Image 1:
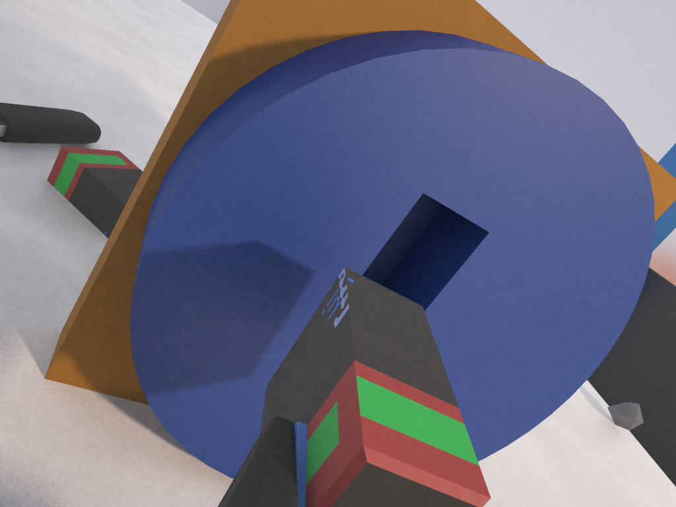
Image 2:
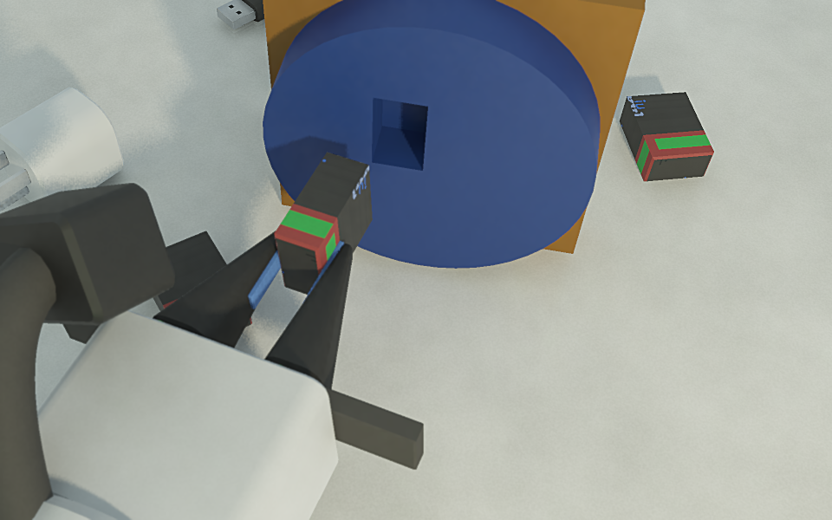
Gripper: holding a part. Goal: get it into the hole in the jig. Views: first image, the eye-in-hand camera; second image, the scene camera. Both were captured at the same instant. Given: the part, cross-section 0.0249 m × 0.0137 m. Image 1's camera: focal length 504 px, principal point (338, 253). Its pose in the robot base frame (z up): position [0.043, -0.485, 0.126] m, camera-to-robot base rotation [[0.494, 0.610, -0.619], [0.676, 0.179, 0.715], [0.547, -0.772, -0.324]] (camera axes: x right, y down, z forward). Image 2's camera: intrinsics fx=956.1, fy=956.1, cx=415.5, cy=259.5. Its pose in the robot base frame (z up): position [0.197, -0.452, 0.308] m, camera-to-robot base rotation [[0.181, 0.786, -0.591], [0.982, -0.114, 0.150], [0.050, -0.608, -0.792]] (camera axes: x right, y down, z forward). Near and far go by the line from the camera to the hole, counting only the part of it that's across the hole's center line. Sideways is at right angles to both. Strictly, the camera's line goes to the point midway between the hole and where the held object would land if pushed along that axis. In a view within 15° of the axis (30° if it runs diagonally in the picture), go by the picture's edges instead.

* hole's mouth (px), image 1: (410, 273)
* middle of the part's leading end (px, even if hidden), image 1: (341, 344)
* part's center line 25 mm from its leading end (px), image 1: (351, 475)
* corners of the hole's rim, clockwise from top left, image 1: (423, 192), (489, 232), (400, 341), (333, 314)
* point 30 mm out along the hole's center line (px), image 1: (488, 395)
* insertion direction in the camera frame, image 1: [-0.23, -0.51, 0.83]
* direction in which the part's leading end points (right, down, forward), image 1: [-0.04, -0.43, 0.90]
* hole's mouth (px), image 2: (398, 135)
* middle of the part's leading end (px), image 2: (351, 185)
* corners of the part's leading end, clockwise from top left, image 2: (330, 152), (367, 164), (371, 215), (336, 204)
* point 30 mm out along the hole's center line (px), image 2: (379, 209)
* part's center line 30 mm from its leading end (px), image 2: (307, 256)
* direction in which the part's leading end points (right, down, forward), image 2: [0.38, -0.73, 0.56]
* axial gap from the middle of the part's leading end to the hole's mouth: 13.0 mm
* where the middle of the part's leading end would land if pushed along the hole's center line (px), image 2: (360, 154)
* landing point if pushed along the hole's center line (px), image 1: (324, 296)
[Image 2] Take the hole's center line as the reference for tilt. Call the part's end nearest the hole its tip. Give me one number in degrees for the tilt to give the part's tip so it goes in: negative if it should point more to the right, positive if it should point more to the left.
+12°
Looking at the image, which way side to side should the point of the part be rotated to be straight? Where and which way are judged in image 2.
Left
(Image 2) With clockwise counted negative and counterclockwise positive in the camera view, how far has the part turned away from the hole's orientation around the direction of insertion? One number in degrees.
+3°
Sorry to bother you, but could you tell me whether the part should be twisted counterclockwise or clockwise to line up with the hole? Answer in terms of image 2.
Clockwise
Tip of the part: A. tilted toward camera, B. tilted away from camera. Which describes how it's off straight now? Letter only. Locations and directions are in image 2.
A
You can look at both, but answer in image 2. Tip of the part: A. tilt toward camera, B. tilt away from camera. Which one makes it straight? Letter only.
B
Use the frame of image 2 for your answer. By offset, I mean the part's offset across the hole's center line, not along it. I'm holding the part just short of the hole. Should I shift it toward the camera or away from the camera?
I should shift it toward the camera.
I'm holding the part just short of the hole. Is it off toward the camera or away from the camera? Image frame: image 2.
It's off away from the camera.
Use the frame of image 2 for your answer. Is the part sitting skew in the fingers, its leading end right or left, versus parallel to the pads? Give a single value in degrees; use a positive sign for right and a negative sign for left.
0
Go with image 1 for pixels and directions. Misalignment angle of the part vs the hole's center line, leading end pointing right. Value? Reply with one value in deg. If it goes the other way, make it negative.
8
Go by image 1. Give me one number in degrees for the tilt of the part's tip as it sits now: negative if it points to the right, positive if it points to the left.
-8°
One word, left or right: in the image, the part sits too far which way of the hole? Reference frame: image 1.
left
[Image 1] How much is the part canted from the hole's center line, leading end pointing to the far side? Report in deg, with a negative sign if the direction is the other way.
10
